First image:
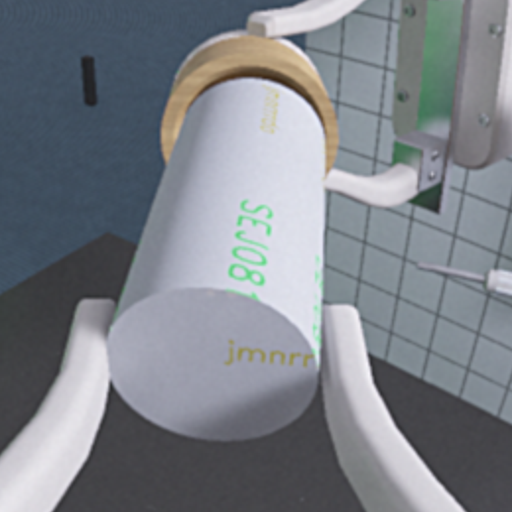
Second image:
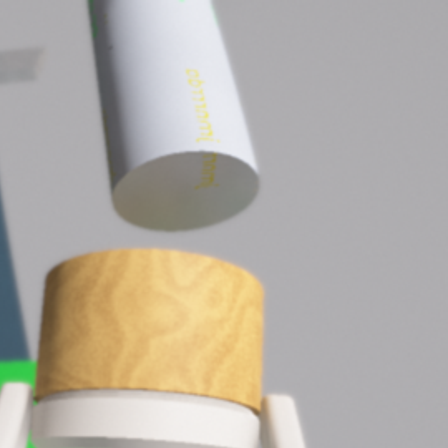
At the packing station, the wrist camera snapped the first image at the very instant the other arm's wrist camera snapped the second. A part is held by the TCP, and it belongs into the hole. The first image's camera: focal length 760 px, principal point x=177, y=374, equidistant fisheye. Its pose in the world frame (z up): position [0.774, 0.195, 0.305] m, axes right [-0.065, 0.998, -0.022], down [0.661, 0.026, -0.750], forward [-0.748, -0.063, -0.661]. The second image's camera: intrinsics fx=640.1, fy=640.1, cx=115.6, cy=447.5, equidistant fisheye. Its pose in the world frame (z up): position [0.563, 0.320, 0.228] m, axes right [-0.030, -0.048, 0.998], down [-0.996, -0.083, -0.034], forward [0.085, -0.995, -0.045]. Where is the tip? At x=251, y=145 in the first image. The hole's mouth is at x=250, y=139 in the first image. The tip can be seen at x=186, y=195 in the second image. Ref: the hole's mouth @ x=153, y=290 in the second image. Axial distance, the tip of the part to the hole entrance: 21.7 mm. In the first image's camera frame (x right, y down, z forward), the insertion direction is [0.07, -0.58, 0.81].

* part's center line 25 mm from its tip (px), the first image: x=240, y=208
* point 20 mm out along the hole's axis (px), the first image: x=251, y=167
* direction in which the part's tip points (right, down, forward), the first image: [0.16, -0.71, 0.69]
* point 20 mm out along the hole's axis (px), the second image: x=158, y=200
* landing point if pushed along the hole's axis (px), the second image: x=182, y=292
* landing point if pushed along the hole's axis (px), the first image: x=249, y=116
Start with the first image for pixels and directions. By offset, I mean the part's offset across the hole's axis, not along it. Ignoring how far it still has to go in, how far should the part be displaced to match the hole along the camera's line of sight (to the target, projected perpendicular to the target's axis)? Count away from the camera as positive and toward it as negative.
+5.6 mm
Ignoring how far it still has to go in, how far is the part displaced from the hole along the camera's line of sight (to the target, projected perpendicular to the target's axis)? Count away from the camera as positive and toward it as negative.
-5.6 mm
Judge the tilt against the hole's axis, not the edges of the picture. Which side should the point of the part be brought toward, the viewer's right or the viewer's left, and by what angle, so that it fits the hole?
The viewer's left, 7°
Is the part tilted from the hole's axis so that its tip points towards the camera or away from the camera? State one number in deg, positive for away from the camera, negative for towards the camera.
-9
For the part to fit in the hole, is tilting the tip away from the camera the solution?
Yes
